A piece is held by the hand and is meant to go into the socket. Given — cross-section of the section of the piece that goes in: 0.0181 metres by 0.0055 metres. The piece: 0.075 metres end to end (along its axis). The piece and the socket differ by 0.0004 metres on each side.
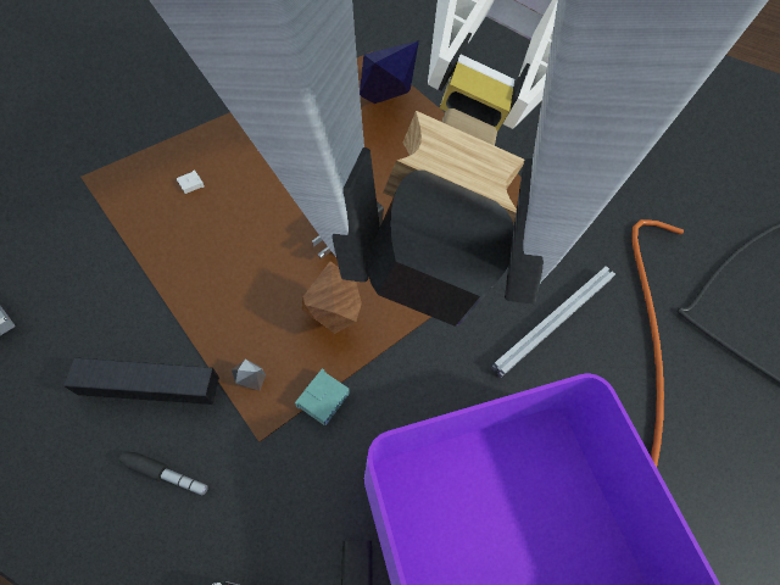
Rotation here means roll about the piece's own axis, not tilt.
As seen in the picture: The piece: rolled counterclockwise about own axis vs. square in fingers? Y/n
No
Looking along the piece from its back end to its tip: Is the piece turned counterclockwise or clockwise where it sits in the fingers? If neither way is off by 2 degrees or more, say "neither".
Clockwise
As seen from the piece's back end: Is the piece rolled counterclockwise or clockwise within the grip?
Clockwise
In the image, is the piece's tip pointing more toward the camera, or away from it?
Away
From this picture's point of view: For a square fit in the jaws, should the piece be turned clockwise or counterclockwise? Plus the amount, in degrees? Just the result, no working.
Counterclockwise, 23 degrees
